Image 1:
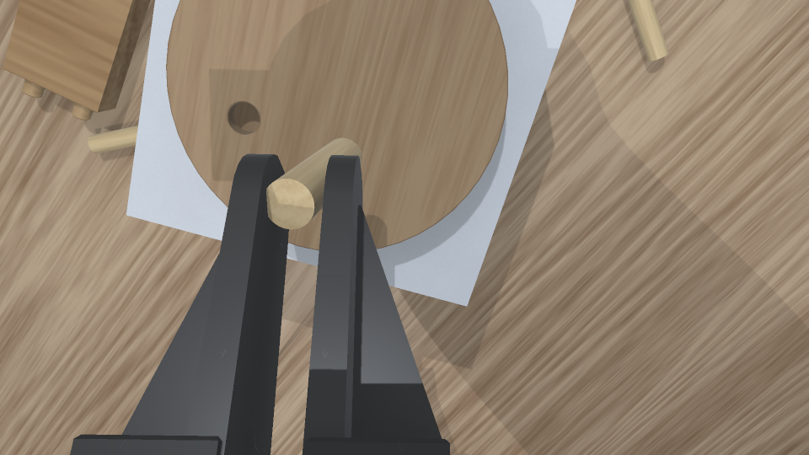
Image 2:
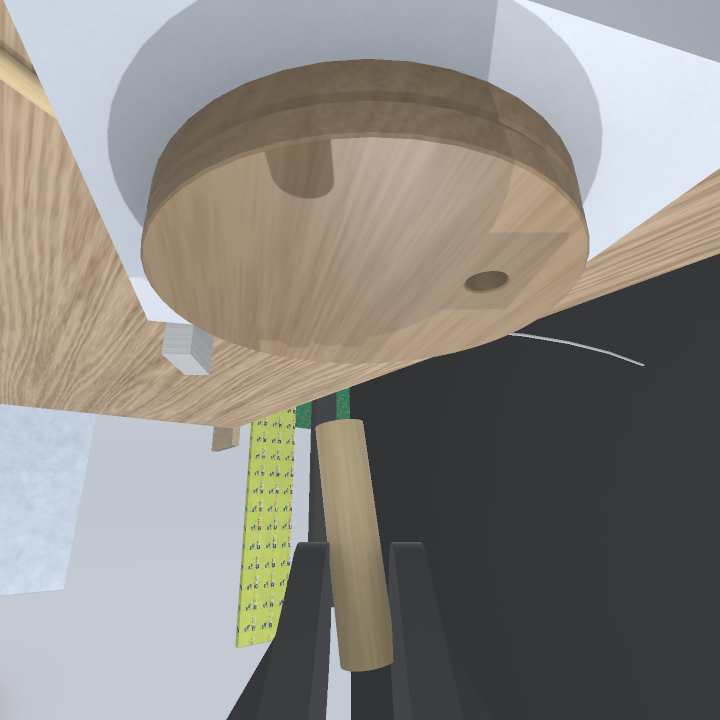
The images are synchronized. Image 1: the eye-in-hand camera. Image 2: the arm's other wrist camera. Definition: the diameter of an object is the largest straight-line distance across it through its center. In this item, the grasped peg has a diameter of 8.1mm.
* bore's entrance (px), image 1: (243,118)
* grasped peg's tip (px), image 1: (343,157)
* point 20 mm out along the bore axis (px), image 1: (217,129)
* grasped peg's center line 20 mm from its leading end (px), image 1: (316,180)
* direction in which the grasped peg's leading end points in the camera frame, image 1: [0.14, -0.33, 0.93]
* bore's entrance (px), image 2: (486,282)
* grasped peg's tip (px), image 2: (339,425)
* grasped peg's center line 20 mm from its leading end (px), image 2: (355,551)
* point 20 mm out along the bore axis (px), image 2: (497,377)
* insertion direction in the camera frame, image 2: [-0.01, -0.95, 0.33]
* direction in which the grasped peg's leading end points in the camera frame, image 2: [-0.14, -0.93, 0.34]
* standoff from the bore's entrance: 29.3 mm
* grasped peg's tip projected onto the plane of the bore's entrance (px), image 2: (339,274)
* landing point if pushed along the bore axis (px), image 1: (356,135)

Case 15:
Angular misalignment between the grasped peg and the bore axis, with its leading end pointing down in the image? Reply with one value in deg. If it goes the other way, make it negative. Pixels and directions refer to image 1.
-1.2

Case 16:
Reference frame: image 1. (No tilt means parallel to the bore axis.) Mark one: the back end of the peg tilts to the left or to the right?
left

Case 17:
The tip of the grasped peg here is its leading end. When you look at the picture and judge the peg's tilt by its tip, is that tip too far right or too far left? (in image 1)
The tip is too far right.

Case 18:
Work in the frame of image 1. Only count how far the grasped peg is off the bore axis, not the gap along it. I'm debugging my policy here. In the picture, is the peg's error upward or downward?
Downward

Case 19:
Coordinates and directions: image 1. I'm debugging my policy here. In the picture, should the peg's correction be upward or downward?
Upward
